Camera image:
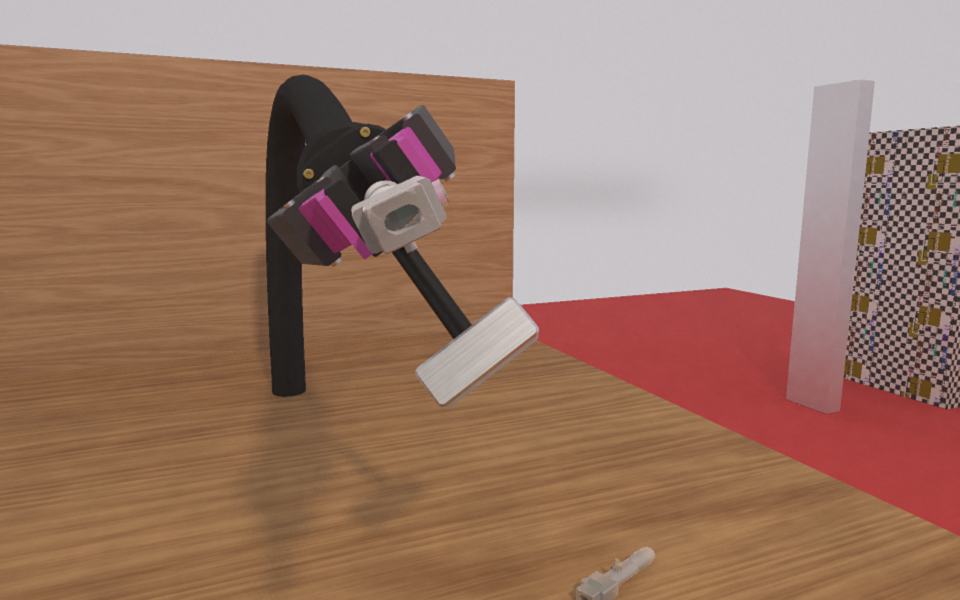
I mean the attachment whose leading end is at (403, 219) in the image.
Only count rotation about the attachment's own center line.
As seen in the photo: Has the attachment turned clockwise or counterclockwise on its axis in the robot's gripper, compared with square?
Clockwise
